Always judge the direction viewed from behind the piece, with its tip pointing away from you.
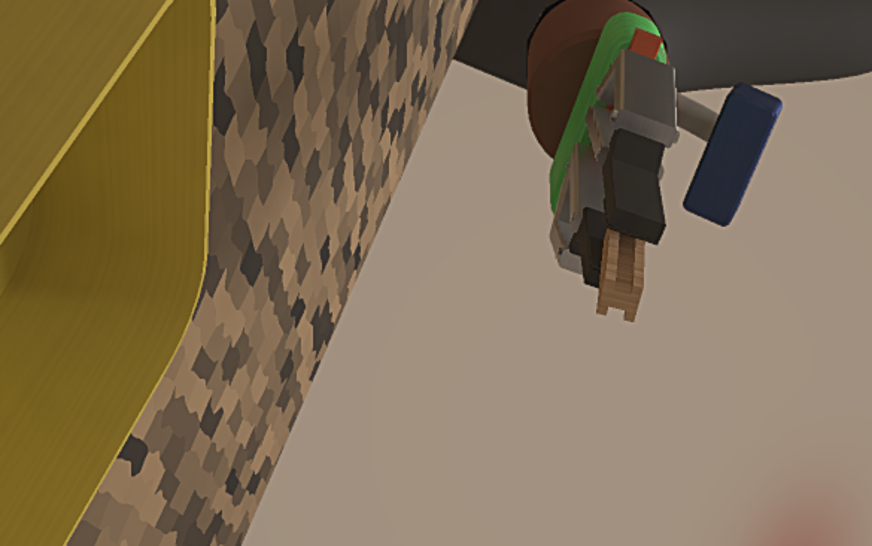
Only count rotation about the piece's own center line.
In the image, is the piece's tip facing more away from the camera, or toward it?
Toward
